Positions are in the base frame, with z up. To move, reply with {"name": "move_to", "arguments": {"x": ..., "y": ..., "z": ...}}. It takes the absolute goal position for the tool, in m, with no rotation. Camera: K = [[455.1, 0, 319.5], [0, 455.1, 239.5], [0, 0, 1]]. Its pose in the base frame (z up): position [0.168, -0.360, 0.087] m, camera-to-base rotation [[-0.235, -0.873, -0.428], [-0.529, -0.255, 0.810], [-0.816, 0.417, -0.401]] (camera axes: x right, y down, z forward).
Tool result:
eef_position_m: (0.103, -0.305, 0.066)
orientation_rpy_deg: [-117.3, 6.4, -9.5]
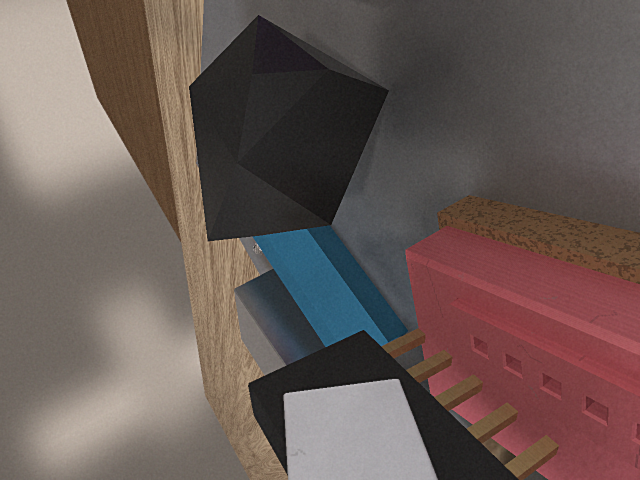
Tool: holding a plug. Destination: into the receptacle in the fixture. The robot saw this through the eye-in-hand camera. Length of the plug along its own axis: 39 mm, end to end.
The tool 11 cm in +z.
{"name": "move_to", "arguments": {"x": 0.103, "y": -0.305, "z": 0.176}}
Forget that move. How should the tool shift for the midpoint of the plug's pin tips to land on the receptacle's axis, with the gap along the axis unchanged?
{"name": "move_to", "arguments": {"x": 0.103, "y": -0.315, "z": 0.066}}
